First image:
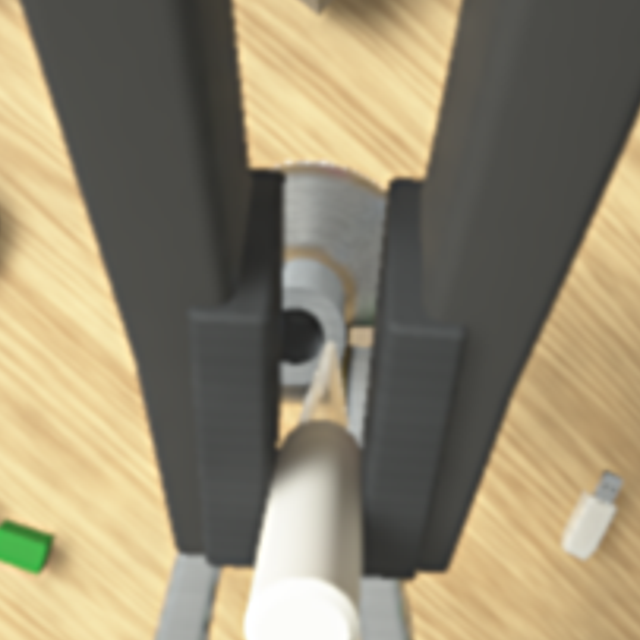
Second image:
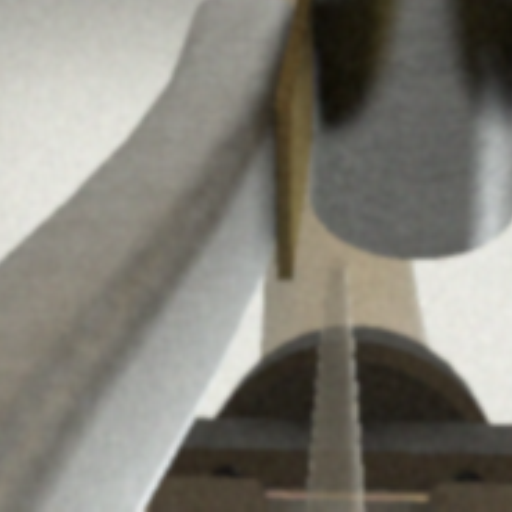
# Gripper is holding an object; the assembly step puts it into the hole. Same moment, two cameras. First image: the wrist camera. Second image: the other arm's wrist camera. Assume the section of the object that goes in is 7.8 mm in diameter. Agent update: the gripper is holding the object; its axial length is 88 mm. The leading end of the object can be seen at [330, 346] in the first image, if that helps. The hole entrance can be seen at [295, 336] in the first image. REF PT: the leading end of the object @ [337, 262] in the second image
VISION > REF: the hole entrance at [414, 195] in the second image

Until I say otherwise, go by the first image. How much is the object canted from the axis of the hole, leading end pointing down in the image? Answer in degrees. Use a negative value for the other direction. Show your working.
Leading end at [330, 346]
50 mm back along its center line: [319, 468]
If it were straight, that would be at [327, 421]
The difference has a component of 47.3 px down in the image
At about 8.43 px/mm, that's 47.3 / 8.43 = 5.6 mm
Its back end leans asin(5.6 / 50) = 6° that way, so its leading end points up in the image
Answer: -6
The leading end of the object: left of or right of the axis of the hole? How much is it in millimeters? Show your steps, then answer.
Leading end at [330, 346], hole at [295, 336]
Gap along the axis ≈ 6.4 mm
Pushed straight in, it lands at [331, 339]
Its miss has a component of 36.3 px right
Scale that way ≈ 6.19 px/mm
Offset = 36.3 / 6.19 = 5.9 mm
Answer: right, 5.9 mm
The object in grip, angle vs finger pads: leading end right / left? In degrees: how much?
right, 1°
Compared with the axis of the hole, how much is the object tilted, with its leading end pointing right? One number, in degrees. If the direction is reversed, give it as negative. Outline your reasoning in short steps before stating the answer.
Leading end at [330, 346]
50 mm back along its center line: [319, 468]
If it were straight, that would be at [327, 421]
The difference has a component of 7.1 px left
At about 8.74 px/mm, that's 7.1 / 8.74 = 0.8 mm
Its back end leans asin(0.8 / 50) = 1° that way, so its leading end points right
Answer: +1
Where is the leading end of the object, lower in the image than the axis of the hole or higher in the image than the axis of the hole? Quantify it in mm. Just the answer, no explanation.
lower, 0.4 mm
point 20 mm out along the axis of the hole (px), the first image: [289, 358]
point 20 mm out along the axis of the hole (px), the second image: [406, 398]
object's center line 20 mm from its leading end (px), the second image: [335, 479]
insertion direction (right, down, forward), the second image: [0.03, -0.92, -0.39]
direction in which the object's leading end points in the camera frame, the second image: [0.02, -0.96, -0.29]
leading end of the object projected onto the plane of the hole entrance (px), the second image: [338, 194]
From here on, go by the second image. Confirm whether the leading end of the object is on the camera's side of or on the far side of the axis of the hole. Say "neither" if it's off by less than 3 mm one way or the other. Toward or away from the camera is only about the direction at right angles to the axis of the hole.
neither
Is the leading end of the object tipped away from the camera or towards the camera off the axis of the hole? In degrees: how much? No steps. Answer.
away, 6°
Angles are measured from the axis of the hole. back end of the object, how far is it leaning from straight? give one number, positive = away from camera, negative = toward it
-6°
